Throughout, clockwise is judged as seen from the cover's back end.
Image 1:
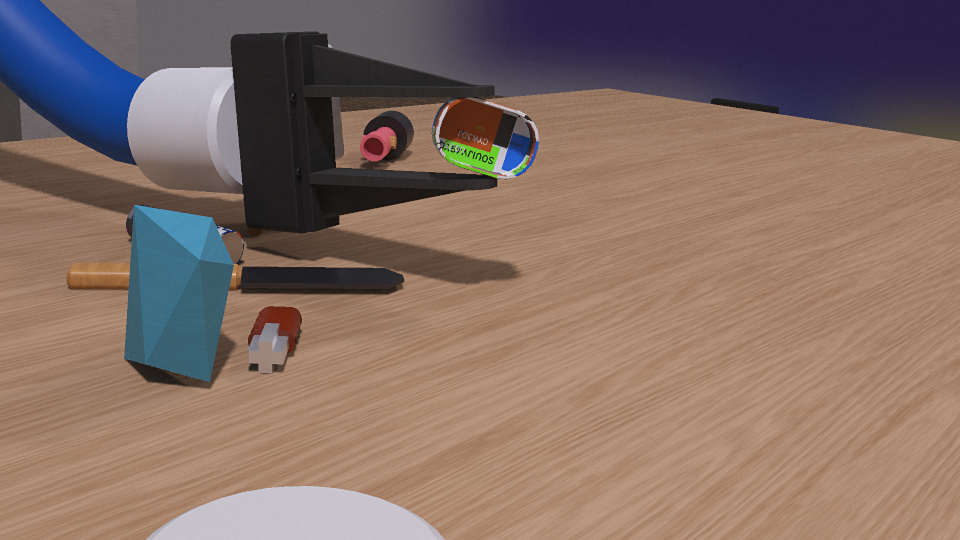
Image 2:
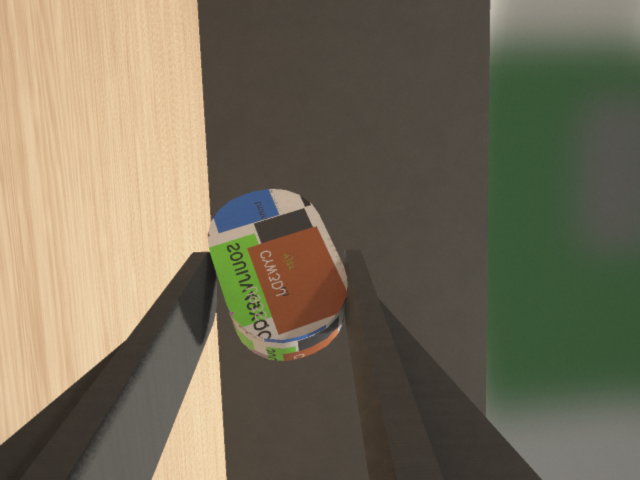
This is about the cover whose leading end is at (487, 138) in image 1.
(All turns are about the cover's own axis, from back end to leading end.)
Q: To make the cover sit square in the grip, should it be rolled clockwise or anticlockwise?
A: clockwise

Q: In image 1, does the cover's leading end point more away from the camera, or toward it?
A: toward
